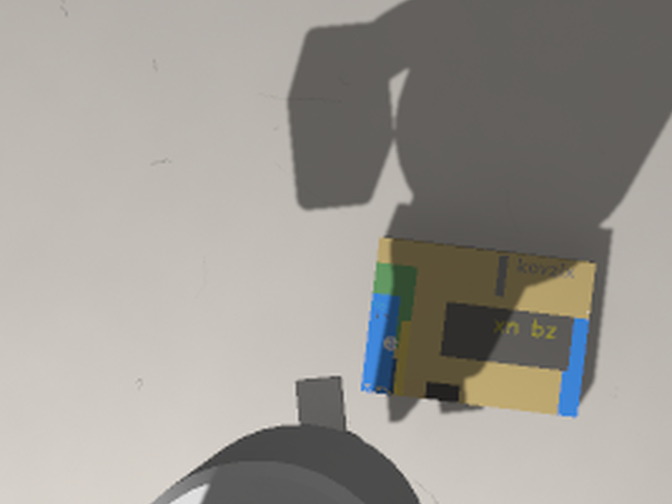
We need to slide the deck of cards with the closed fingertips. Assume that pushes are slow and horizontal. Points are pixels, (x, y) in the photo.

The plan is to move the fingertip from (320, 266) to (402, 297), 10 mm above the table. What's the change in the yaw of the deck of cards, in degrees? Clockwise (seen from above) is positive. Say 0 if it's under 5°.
0
